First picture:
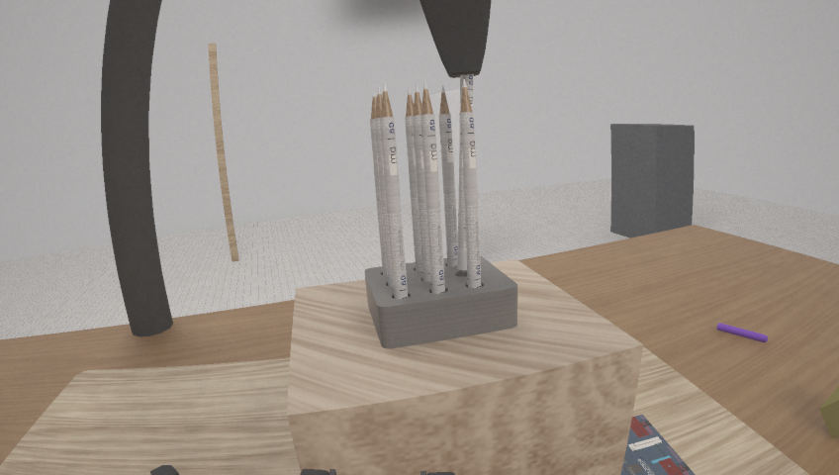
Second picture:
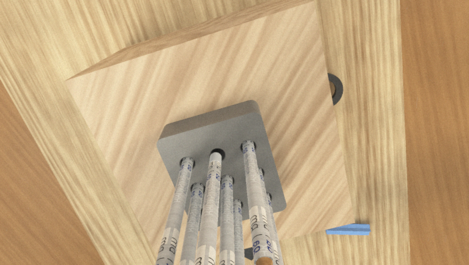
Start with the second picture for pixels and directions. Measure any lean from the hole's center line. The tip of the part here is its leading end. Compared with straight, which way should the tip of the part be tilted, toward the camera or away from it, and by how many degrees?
Toward the camera, 4°
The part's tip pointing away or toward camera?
away
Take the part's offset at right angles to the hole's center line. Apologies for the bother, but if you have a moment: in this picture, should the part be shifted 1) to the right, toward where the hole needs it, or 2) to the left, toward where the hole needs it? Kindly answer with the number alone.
1
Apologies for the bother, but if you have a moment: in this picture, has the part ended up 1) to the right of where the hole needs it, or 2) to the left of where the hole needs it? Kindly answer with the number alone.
2
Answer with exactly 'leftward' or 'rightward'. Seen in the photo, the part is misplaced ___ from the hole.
leftward
